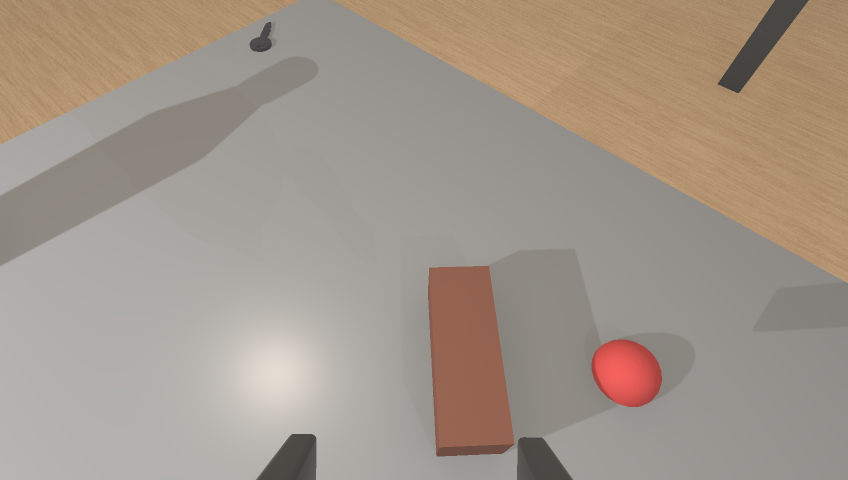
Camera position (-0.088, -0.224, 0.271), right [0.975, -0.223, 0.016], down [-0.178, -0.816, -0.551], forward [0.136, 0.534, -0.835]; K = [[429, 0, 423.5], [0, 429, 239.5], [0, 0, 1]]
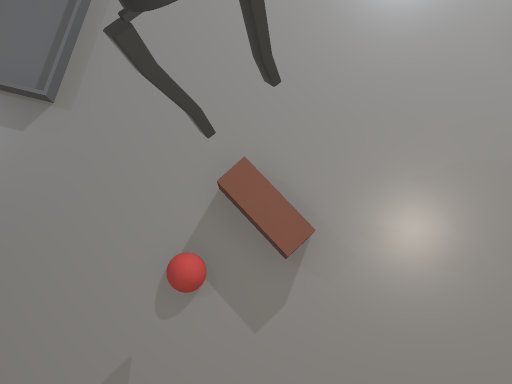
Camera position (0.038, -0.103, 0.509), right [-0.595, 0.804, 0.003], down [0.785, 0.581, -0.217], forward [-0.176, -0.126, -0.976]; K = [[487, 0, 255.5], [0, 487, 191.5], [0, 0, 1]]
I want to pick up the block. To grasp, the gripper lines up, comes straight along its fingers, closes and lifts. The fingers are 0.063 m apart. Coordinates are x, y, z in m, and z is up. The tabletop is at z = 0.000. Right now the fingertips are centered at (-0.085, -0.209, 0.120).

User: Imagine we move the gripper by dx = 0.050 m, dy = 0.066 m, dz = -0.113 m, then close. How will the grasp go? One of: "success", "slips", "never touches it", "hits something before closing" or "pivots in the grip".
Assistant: success

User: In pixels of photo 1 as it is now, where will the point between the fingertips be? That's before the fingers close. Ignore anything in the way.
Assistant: (471, 350)

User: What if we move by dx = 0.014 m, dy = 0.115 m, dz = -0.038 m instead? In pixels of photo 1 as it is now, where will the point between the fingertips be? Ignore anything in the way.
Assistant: (395, 230)

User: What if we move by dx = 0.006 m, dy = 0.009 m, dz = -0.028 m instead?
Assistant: (426, 441)

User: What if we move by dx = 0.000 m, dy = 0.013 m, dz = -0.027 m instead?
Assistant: (409, 435)

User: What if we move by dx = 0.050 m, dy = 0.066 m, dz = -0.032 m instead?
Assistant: (489, 292)
